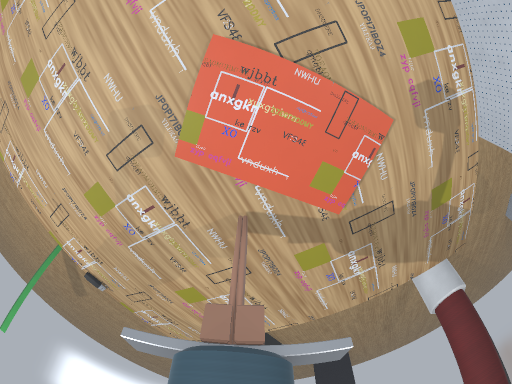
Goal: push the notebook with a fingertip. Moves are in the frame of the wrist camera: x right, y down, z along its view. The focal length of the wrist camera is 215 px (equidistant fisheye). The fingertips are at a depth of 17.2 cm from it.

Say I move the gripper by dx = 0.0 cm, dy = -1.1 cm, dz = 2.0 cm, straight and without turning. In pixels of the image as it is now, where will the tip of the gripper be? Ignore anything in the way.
[244, 210]

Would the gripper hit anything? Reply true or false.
true

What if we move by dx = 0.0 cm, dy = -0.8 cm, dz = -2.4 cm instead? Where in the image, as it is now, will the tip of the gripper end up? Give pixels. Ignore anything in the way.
[241, 219]

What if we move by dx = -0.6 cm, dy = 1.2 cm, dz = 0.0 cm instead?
[236, 240]

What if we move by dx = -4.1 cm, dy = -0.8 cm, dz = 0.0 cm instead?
[194, 215]
